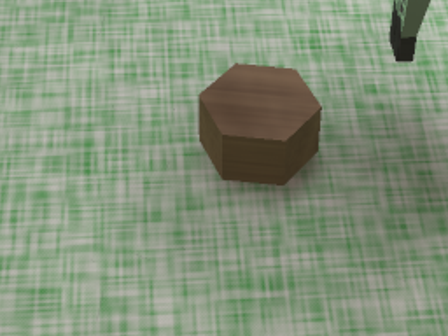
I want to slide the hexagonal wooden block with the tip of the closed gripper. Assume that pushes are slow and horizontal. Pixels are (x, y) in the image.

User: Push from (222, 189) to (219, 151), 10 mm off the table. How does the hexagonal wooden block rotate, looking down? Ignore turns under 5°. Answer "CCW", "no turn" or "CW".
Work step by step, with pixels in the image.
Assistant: In the image, it goes mostly up.
The center of mass is at (259, 123). Projected to the push's height, it's at (259, 129).
The push's line passes left of the center of mass.
Pushing up, left of the center of mass, turns it clockwise.
Answer: CW
